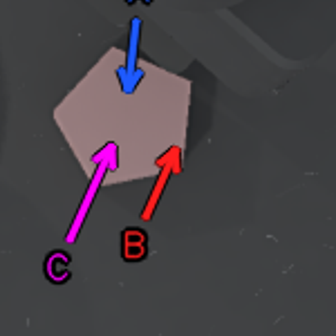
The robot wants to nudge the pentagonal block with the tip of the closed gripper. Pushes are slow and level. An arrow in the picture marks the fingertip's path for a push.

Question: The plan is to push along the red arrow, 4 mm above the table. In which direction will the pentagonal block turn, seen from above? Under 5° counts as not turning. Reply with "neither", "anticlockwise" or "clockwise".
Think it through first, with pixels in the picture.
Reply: The push goes from (145, 217) to (175, 150).
In the picture, it goes mostly up.
The center of mass is at (125, 120).
The push's line passes right of the center of mass.
Pushing up, right of the center of mass, turns it counterclockwise.
Answer: anticlockwise
